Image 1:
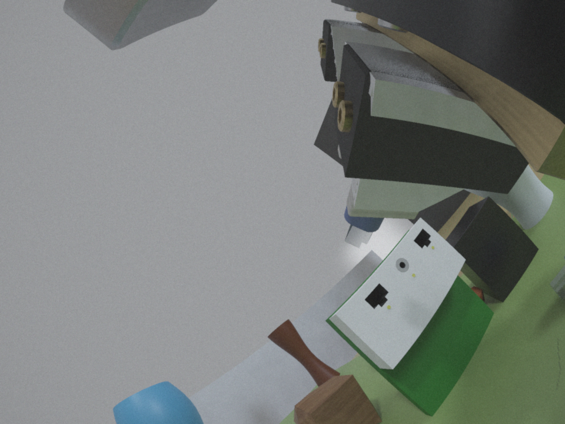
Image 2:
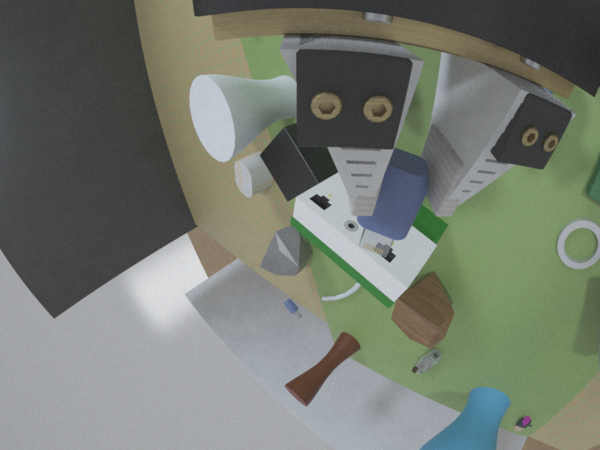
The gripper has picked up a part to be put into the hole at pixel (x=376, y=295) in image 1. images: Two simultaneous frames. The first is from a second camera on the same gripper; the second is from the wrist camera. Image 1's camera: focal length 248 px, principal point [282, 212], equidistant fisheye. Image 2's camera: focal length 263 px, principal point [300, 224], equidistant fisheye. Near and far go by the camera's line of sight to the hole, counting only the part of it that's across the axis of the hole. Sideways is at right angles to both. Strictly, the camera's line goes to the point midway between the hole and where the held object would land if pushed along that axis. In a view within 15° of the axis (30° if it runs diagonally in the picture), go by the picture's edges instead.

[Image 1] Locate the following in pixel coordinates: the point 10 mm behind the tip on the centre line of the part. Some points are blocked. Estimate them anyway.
[362, 219]
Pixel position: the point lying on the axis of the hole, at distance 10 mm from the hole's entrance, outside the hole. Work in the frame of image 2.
[391, 241]
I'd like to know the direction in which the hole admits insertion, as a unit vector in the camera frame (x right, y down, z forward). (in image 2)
[-0.13, 0.64, 0.75]
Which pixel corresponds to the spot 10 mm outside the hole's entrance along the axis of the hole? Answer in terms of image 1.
[384, 290]
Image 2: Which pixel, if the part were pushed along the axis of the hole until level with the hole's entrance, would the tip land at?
[354, 280]
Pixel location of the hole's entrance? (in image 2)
[384, 252]
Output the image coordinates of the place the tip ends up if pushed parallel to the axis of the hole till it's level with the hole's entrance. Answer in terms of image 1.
[342, 259]
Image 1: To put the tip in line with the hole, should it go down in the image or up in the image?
down
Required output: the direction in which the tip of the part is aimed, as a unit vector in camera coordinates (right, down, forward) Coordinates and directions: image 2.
[0.00, 0.64, 0.77]
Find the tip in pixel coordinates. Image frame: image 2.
[374, 246]
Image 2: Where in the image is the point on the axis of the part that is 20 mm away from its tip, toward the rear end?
[387, 211]
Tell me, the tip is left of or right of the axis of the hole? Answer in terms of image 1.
left
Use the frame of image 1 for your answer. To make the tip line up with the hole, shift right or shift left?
right
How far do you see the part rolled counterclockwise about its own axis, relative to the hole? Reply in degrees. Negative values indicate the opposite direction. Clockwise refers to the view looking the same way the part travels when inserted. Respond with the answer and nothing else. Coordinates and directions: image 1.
+17.0
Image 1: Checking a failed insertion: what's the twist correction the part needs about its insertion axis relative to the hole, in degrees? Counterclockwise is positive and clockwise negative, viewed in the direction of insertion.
-17.0°
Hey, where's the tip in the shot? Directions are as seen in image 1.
[356, 234]
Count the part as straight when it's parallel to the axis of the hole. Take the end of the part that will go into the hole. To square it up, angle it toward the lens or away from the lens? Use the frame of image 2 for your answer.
Toward the lens
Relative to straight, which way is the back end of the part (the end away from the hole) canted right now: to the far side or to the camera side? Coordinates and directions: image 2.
Camera side
